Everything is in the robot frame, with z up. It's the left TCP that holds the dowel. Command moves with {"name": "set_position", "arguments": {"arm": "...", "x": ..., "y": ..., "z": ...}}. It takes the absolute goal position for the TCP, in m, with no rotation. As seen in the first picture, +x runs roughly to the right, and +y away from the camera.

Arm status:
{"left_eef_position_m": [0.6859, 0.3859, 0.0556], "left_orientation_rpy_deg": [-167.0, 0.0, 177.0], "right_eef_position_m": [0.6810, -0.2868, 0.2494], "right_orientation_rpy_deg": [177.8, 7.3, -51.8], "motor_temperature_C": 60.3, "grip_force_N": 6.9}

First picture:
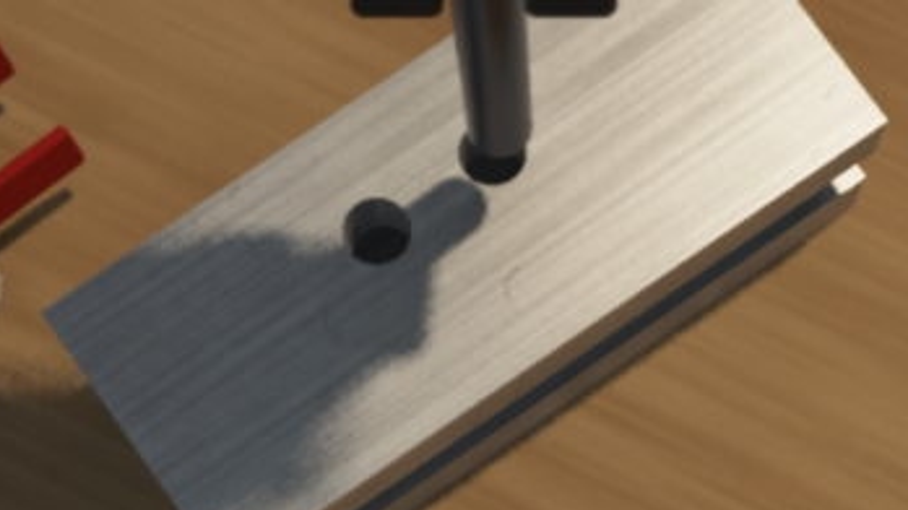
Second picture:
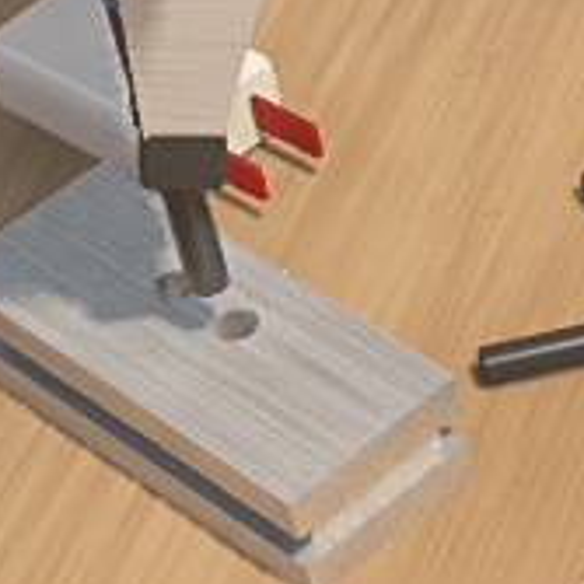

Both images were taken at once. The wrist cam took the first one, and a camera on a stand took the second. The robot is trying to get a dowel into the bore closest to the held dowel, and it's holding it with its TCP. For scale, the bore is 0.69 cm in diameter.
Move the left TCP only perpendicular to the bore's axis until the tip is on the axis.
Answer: {"name": "set_position", "arguments": {"arm": "left", "x": 0.6848, "y": 0.3880, "z": 0.0556}}

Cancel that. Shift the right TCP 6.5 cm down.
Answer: {"name": "set_position", "arguments": {"arm": "right", "x": 0.6810, "y": -0.2868, "z": 0.1844}}
